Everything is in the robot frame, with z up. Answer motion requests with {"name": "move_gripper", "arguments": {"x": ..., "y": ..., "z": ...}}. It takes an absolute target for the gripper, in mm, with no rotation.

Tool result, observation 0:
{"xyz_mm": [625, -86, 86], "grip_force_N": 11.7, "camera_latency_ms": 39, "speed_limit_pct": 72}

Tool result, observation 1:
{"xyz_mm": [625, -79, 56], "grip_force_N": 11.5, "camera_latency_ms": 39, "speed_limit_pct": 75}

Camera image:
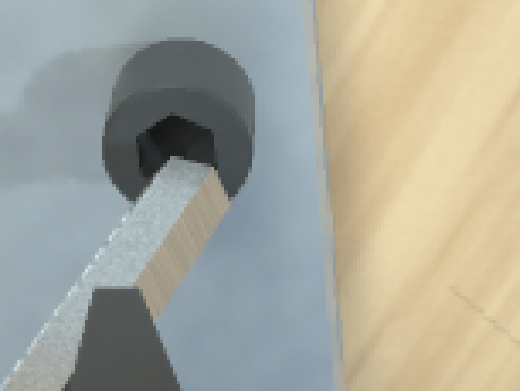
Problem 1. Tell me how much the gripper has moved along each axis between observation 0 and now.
[0, 7, -30]
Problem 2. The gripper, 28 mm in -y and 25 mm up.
{"name": "move_gripper", "arguments": {"x": 625, "y": -107, "z": 81}}
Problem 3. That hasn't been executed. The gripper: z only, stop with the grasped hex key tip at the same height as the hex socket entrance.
{"name": "move_gripper", "arguments": {"x": 625, "y": -79, "z": 52}}
